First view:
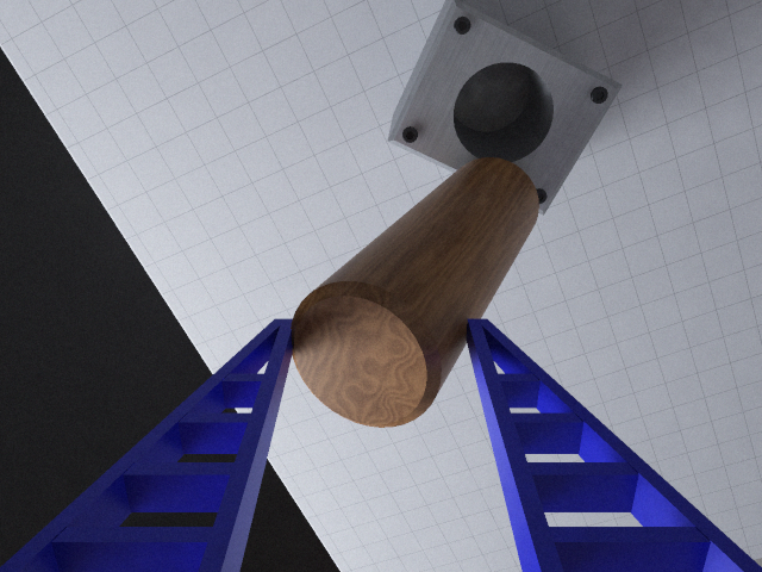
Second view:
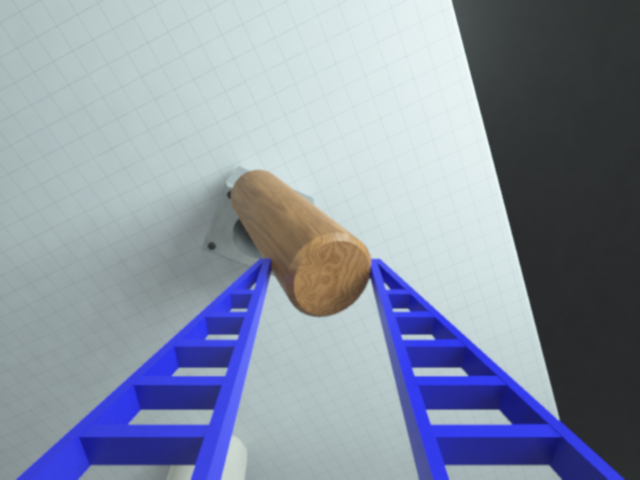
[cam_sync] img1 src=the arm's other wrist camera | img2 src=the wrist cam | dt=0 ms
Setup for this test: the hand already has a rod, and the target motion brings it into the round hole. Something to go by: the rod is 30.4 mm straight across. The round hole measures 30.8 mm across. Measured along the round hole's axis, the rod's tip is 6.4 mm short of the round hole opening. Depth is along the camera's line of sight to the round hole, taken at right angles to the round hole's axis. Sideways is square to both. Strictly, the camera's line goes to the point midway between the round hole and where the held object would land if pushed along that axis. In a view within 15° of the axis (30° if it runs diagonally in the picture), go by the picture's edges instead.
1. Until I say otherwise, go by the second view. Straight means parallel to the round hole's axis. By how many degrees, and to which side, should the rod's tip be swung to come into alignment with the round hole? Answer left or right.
18.0 degrees, right

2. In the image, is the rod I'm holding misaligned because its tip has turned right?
No

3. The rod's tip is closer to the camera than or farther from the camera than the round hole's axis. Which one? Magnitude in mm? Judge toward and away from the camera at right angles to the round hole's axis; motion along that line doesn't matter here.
closer, 25.7 mm

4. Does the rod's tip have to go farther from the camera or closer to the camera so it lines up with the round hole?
farther

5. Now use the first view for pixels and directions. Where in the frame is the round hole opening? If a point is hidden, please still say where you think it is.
(503, 114)

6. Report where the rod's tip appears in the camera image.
(491, 203)

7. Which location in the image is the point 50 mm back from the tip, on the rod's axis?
(446, 257)

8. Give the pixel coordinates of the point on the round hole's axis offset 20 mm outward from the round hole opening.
(511, 127)

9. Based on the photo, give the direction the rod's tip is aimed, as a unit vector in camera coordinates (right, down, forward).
[0.38, -0.38, 0.84]

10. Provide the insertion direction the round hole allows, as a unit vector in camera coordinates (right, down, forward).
[0.06, -0.43, 0.90]

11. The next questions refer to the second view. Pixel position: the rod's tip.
(257, 195)

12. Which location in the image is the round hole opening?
(257, 235)

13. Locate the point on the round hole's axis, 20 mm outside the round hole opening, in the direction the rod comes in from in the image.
(254, 248)

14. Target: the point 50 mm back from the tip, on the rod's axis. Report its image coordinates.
(283, 224)

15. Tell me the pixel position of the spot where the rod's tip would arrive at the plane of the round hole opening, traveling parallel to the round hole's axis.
(258, 192)

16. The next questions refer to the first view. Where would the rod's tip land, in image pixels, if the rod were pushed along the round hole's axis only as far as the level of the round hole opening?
(490, 197)
